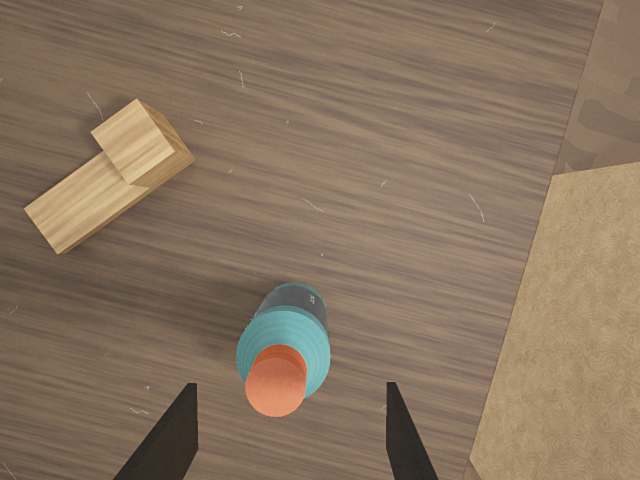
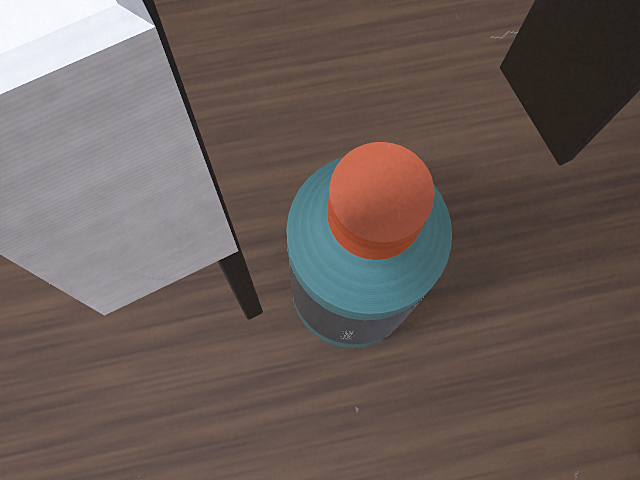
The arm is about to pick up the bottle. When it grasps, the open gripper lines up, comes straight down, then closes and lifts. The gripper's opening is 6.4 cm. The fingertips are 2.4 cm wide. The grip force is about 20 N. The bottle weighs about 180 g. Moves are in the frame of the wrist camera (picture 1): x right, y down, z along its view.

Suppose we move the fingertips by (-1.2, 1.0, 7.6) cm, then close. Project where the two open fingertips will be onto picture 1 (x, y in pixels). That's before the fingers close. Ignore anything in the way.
(216, 375) and (340, 375)

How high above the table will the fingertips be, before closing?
12.0 cm

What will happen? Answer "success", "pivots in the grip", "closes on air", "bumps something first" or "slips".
success

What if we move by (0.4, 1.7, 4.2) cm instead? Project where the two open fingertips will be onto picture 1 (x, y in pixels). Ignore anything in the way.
(234, 417) and (381, 417)

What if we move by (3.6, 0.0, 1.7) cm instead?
(304, 398) and (473, 397)

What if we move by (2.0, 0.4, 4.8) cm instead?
(272, 382) and (415, 382)
